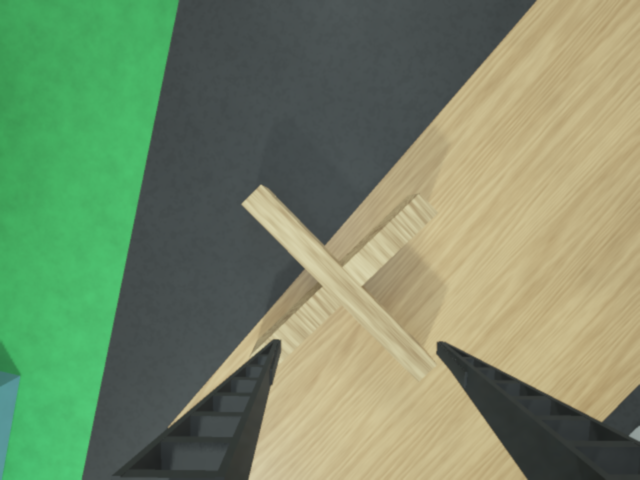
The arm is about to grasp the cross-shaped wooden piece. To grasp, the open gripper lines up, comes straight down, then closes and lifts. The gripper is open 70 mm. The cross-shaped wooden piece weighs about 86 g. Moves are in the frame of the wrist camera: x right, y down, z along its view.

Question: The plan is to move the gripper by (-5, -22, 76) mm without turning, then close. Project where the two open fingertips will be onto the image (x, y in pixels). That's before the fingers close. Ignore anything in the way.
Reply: (287, 276) and (387, 278)

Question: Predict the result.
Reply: It's held firmly, and lifts cleanly.

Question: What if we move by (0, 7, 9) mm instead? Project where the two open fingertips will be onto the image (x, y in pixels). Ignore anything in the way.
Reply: (282, 354) and (428, 356)

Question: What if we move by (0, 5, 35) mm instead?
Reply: (289, 333) and (412, 334)

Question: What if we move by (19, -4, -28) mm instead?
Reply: (324, 360) and (517, 363)

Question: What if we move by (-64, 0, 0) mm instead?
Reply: (140, 345) and (295, 347)
